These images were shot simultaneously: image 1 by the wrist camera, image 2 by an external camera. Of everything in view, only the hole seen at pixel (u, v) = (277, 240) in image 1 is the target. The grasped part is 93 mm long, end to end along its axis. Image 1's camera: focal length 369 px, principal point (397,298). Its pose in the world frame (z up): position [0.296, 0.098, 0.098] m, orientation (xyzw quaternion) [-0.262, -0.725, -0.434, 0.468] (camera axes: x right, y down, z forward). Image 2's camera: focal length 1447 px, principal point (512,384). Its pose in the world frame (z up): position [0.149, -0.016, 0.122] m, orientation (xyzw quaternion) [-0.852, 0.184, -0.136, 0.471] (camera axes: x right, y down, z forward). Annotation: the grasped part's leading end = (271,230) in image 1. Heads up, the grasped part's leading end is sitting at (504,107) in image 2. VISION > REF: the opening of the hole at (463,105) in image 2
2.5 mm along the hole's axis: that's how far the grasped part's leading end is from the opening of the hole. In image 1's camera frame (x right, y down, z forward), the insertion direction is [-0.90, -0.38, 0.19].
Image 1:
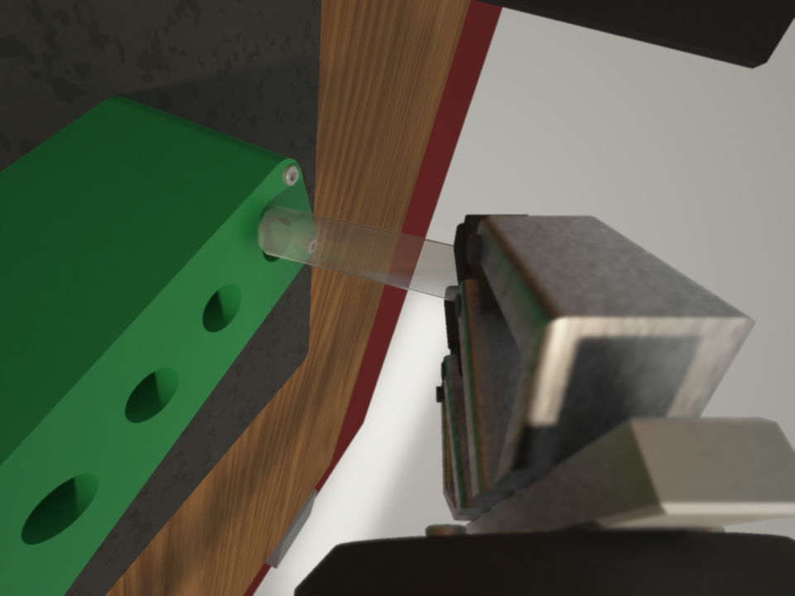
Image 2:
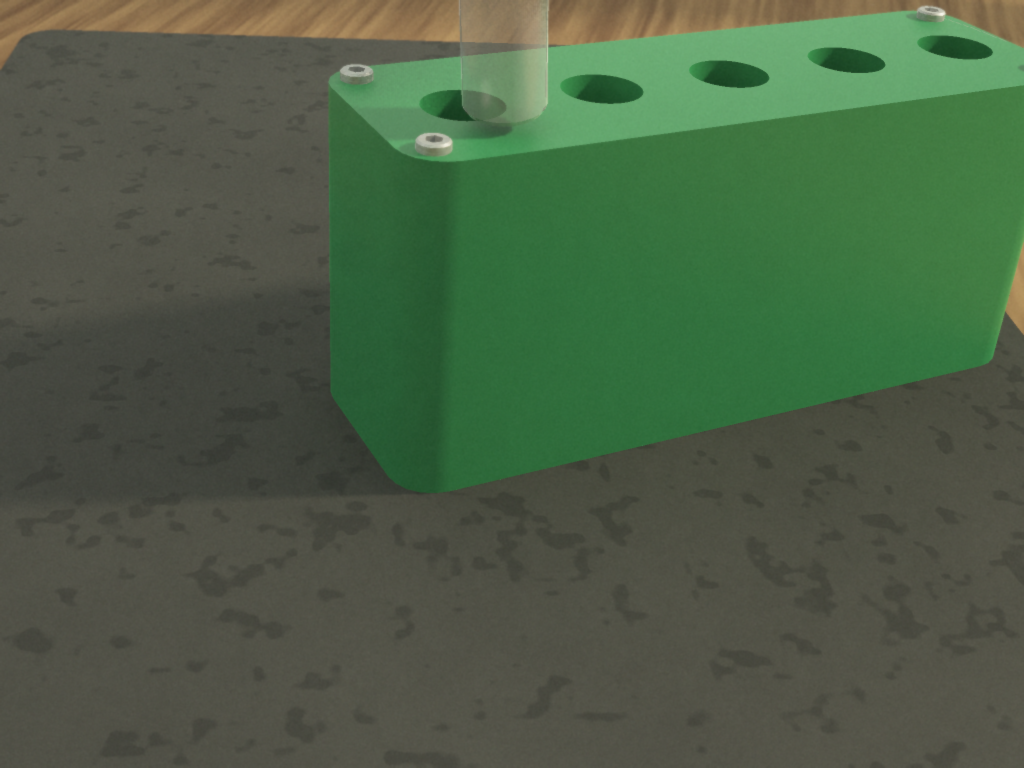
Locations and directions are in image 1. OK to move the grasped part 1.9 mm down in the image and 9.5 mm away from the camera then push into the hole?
Not yet. Swing the grasped part's rear end 8° down in the image, pivoting on its tip. Then make that move, and guide it straight in.
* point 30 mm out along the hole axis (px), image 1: (365,276)
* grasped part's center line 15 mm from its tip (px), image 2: (503,19)
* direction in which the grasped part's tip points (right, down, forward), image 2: [0.01, 0.78, 0.63]
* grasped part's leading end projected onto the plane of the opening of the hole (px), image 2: (503,122)
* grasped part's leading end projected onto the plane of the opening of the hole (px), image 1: (263,226)

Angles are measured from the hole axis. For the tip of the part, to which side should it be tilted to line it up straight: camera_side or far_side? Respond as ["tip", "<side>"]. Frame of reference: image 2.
["tip", "camera_side"]

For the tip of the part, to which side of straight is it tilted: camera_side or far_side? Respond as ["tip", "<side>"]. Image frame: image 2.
["tip", "far_side"]

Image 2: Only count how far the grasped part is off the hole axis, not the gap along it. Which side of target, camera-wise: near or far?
Near.

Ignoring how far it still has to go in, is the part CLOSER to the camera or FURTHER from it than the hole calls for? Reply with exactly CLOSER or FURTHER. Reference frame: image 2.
CLOSER
